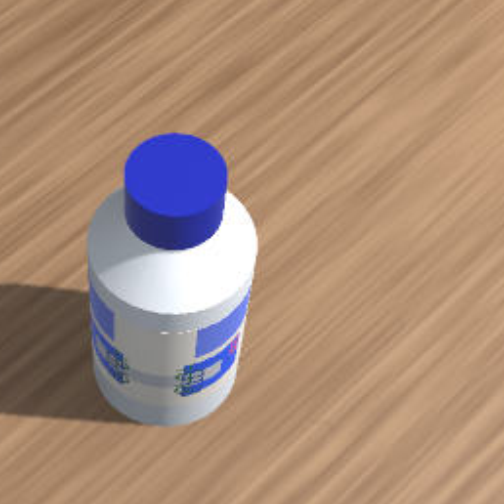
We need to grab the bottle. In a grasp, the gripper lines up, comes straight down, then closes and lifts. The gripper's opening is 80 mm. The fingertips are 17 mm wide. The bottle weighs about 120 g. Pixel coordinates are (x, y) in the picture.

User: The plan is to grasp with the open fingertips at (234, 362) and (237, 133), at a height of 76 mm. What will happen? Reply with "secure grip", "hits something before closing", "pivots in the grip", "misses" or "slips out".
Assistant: slips out
